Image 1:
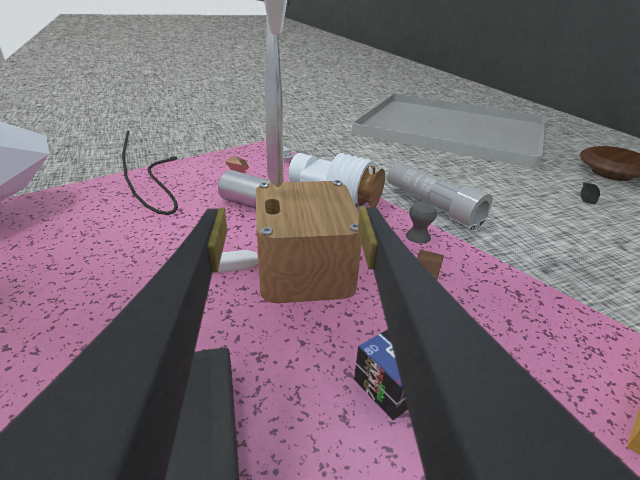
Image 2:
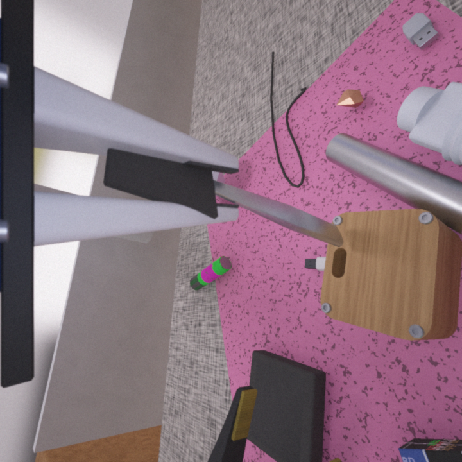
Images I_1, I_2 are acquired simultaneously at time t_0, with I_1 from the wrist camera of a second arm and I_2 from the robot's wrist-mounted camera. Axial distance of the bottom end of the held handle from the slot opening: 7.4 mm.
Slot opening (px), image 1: (272, 206)
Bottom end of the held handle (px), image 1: (275, 183)
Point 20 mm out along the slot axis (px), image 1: (271, 175)
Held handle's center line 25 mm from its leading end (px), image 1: (274, 144)
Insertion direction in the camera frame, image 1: [-0.04, 0.84, 0.55]
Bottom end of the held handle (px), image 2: (339, 237)
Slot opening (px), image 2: (339, 262)
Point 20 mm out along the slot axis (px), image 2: (321, 257)
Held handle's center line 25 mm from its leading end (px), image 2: (316, 227)
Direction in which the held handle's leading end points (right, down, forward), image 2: [0.77, 0.23, 0.60]
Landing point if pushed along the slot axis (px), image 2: (346, 239)
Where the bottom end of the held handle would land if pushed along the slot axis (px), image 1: (275, 194)
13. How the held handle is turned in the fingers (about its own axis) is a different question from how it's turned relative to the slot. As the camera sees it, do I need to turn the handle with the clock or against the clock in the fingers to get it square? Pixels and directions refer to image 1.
with
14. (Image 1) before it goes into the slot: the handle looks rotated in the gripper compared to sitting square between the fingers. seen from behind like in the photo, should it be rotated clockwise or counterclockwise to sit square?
clockwise
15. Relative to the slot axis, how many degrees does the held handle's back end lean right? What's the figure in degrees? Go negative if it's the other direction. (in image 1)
0
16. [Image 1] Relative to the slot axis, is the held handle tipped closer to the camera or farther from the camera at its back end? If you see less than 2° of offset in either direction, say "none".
none
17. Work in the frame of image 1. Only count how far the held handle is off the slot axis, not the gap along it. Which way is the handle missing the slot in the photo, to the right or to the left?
It's missing it to the right.
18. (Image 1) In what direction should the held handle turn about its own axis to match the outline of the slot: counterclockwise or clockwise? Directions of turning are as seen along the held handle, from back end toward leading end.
Clockwise
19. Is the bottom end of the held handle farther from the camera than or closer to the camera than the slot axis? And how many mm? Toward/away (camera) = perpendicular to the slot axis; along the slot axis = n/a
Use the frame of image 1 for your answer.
14.9 mm farther
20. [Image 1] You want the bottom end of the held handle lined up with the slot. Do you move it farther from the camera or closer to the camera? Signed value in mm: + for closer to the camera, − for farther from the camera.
14.9
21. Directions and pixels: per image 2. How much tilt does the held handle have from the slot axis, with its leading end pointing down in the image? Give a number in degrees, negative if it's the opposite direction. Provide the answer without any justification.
0
